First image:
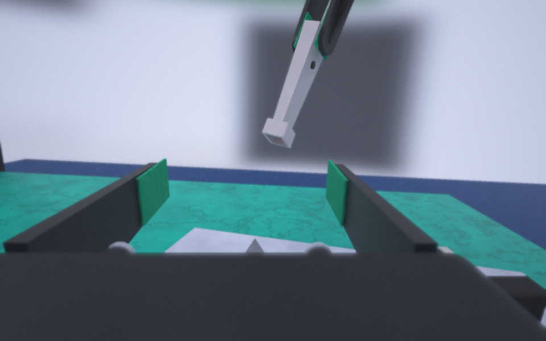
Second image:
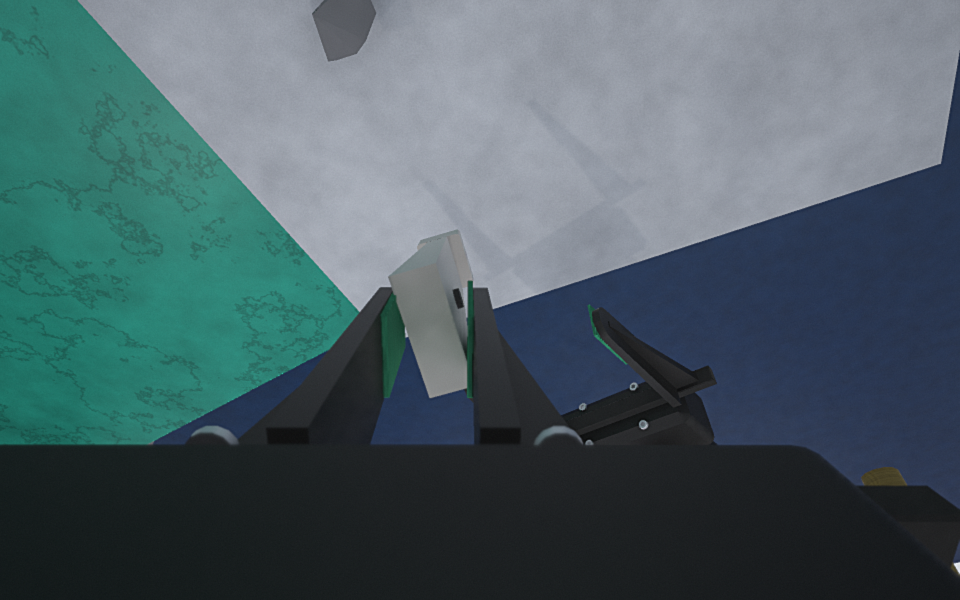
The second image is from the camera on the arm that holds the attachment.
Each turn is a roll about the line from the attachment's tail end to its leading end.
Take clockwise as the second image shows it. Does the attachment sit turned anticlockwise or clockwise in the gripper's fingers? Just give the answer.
Anticlockwise
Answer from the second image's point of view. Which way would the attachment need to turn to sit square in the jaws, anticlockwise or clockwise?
Clockwise
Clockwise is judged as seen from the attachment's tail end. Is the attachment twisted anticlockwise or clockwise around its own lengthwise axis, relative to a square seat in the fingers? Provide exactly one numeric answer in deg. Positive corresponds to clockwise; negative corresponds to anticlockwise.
-17
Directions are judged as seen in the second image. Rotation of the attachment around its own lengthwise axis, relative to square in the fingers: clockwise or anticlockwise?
Anticlockwise
